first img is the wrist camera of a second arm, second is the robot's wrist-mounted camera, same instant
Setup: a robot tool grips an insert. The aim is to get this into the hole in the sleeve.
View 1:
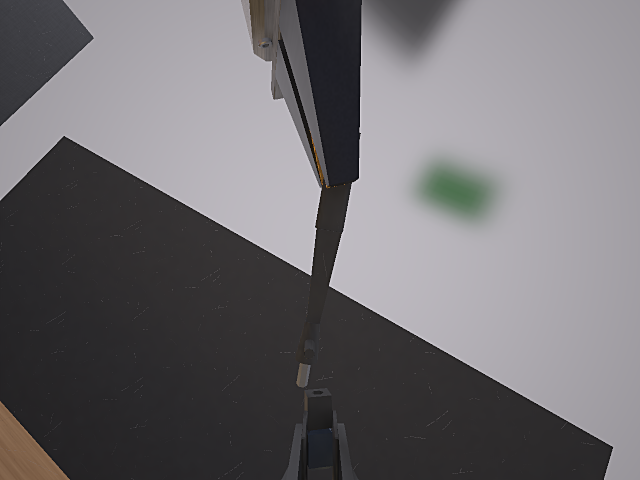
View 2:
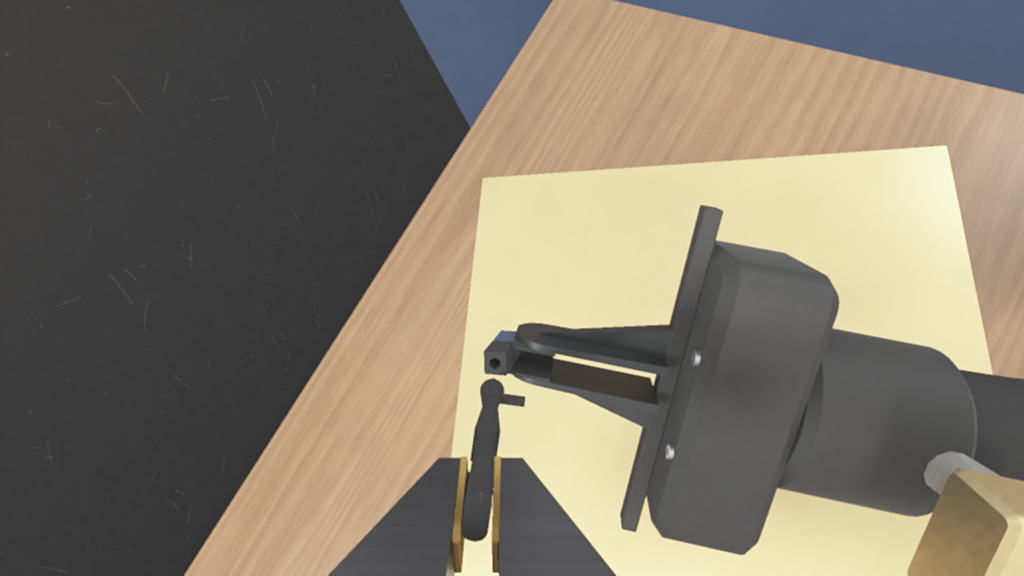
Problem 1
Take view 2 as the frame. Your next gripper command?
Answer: Tilt the insert's rear end 14° left and 9° down in the image, pivoting on its tip. Twist it 8° counterclockwise, as seen from its rear end. Shift the insert 5.7 mm up in the image. Then slide it straight in.
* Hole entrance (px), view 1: (317, 392)
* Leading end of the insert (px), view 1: (301, 384)
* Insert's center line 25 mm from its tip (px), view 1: (313, 317)
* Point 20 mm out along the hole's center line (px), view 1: (316, 334)
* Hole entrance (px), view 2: (494, 363)
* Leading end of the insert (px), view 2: (493, 382)
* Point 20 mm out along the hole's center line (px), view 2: (476, 387)
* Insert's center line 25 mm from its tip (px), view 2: (490, 405)
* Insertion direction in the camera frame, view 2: [0.25, -0.25, 0.94]
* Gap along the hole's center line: 3.1 mm
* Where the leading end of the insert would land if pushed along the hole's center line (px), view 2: (495, 378)
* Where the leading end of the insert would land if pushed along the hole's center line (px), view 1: (301, 394)
